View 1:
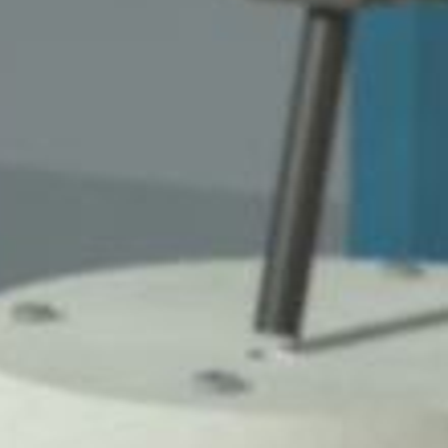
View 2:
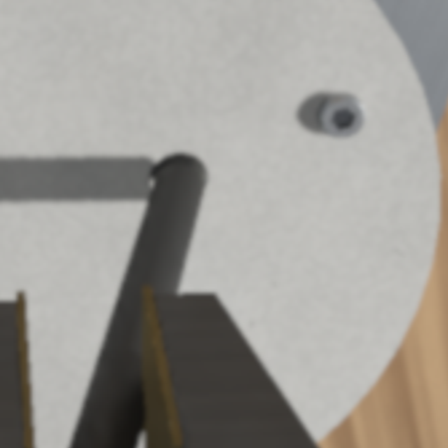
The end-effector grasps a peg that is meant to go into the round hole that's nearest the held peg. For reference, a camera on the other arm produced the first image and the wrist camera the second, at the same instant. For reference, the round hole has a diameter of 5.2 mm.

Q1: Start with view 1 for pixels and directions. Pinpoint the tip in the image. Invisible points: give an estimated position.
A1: (276, 336)

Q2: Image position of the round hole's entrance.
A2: (275, 353)

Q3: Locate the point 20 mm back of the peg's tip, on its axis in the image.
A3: (310, 132)

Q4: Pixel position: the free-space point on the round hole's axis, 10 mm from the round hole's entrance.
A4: (276, 252)

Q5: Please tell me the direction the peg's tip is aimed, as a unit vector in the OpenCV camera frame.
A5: [-0.17, 0.99, -0.03]

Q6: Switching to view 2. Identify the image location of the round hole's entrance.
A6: (177, 178)

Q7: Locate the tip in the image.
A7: (178, 187)

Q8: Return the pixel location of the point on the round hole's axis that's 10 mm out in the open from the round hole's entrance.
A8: (191, 230)

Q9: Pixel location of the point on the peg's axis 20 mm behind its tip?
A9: (145, 301)

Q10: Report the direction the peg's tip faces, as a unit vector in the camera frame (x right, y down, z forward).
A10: [0.27, -0.40, 0.87]

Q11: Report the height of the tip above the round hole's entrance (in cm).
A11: 0.17

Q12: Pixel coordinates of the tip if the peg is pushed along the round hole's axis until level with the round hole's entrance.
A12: (176, 178)

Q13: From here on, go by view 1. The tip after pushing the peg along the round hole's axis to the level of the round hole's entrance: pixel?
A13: (276, 353)

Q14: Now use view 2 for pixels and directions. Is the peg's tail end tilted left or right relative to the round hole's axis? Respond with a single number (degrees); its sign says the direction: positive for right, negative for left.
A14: -15
